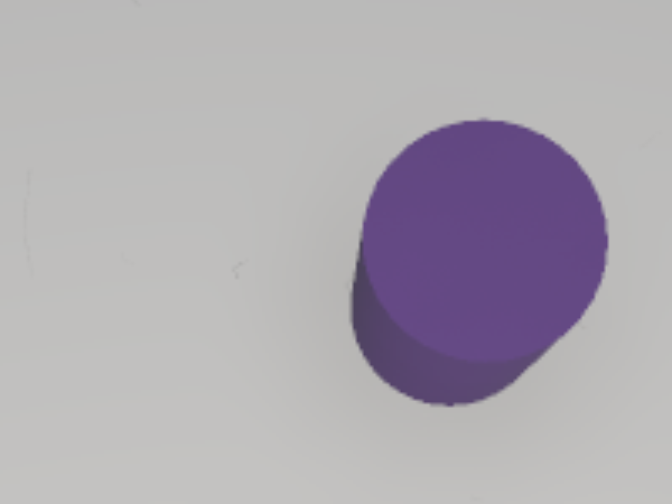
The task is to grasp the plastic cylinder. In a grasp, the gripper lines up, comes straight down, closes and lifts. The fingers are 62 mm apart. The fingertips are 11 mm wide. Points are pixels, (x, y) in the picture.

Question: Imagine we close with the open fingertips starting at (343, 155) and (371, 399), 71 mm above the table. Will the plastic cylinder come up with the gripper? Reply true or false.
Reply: false
